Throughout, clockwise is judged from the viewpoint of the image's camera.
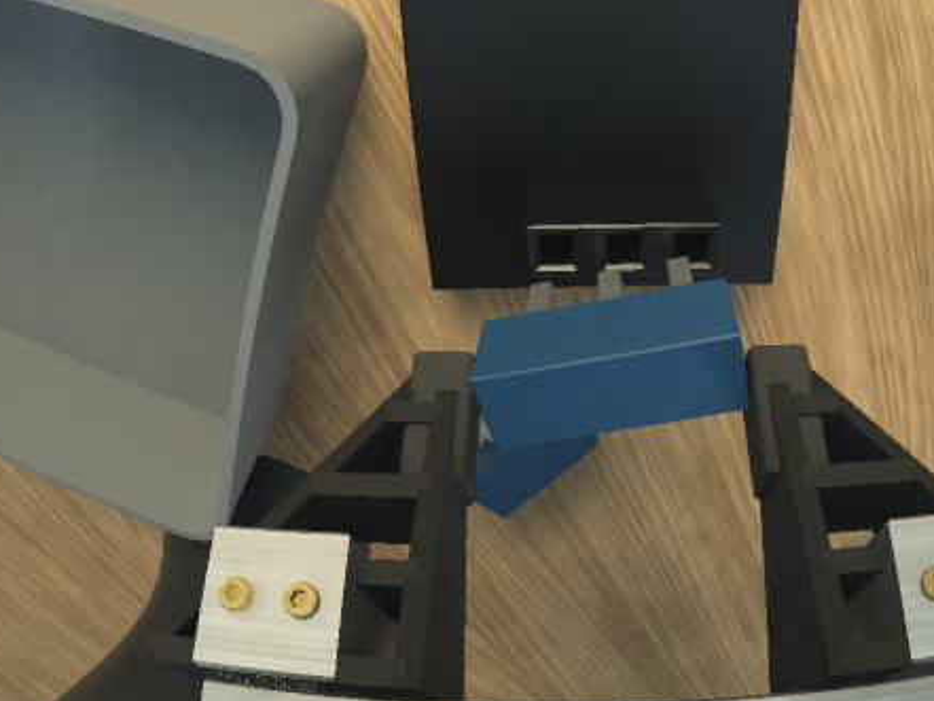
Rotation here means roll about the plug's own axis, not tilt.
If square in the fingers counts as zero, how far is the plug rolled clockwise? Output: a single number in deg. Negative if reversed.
-12
